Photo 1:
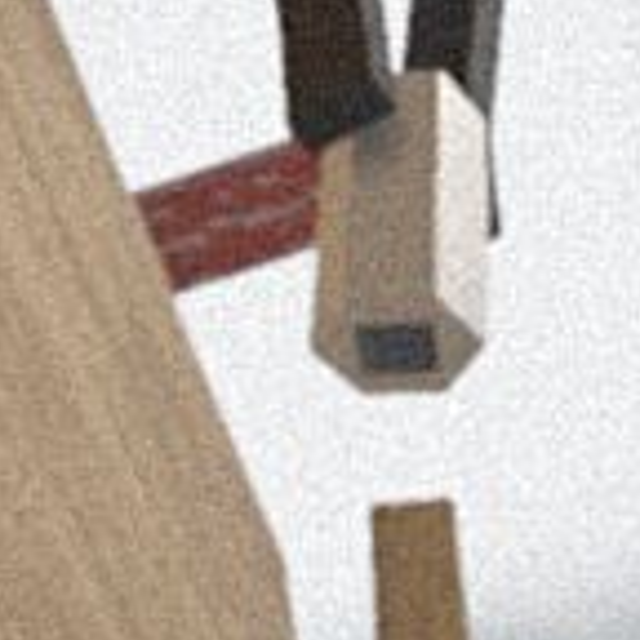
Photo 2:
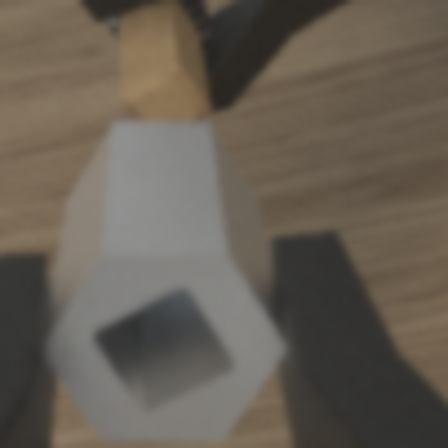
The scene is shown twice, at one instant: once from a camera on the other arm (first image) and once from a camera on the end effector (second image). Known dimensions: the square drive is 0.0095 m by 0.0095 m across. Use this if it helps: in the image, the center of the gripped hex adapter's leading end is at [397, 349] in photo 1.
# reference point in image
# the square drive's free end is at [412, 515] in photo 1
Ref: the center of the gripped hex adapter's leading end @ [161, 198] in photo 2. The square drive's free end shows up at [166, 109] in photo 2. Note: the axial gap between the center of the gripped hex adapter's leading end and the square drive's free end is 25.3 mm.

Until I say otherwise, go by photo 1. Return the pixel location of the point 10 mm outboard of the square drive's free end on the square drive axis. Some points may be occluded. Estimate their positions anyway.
[406, 441]
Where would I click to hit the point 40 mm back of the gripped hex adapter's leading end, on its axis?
[405, 127]
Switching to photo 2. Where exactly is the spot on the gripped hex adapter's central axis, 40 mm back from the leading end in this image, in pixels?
[164, 349]
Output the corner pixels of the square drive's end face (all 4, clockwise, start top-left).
[125, 101], [175, 71], [206, 116], [157, 145]
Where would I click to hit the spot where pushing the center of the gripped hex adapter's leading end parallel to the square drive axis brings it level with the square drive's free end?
[156, 117]
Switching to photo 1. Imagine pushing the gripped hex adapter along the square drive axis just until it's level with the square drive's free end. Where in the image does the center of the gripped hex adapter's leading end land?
[411, 524]
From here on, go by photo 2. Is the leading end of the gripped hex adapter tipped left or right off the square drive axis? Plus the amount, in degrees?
right, 1°
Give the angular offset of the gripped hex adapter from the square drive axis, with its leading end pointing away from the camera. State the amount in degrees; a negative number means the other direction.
6
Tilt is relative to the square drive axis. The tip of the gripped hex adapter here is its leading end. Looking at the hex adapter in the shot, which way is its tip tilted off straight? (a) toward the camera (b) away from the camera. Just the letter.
b
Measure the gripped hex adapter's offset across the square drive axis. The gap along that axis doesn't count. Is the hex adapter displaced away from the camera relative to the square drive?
Yes
